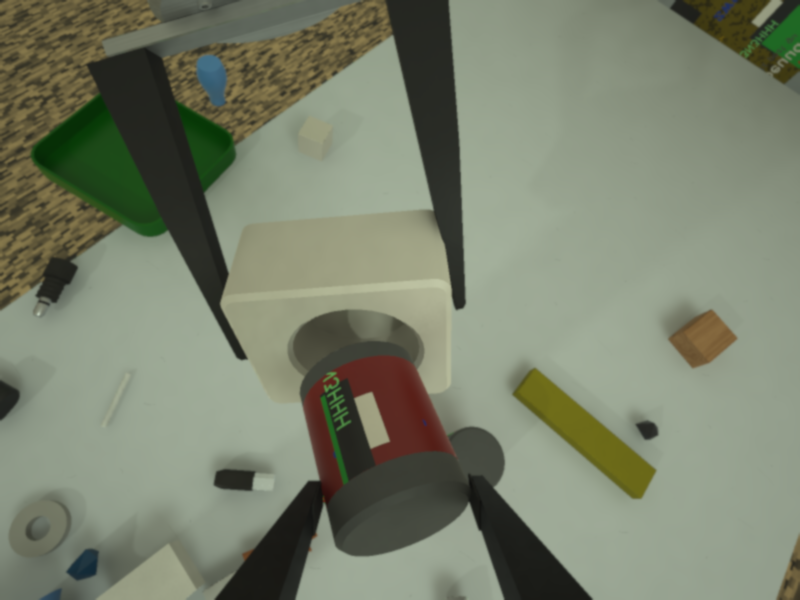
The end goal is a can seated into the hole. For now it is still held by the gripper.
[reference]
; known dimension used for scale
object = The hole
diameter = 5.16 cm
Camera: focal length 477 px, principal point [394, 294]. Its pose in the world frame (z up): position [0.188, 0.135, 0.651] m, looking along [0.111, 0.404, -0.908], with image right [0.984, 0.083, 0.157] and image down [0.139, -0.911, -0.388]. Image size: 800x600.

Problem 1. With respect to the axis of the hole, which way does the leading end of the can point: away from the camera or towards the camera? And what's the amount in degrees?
away, 3 degrees
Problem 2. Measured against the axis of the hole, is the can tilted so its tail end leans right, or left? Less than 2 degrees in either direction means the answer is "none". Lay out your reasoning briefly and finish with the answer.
Leading end at [356, 376]
50 mm back along its center line: [397, 496]
If it were straight, that would be at [352, 506]
The difference has a component of 44.8 px right
At about 3.04 px/mm, that's 44.8 / 3.04 = 14.7 mm
Its tail end leans asin(14.7 / 50) = 17° that way, so its leading end points left
Answer: right
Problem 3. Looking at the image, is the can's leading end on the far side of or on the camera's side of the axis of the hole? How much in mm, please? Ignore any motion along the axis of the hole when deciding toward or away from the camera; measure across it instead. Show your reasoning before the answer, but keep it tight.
Leading end at [356, 376], hole at [356, 354]
Gap along the axis ≈ 9.0 mm
Pushed straight in, it lands at [357, 358]
Its miss has a component of 3.9 px away from the camera
Scale that way ≈ 1.44 px/mm
Offset = 3.9 / 1.44 = 2.7 mm
Answer: far side, 2.7 mm
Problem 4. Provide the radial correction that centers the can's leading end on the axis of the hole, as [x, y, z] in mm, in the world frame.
[-0.6, 0.9, 2.5]
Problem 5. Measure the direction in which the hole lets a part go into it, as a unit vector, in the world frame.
[-0.05, 0.94, -0.34]
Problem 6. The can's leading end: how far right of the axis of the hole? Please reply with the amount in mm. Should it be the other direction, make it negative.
0.4
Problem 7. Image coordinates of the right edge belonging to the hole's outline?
[419, 355]
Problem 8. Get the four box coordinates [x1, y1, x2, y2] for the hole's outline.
[292, 313, 419, 388]
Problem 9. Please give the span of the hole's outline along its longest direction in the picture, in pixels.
127 px
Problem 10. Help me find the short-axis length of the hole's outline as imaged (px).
75 px
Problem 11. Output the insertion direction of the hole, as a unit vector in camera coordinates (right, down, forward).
[-0.03, -0.73, 0.68]
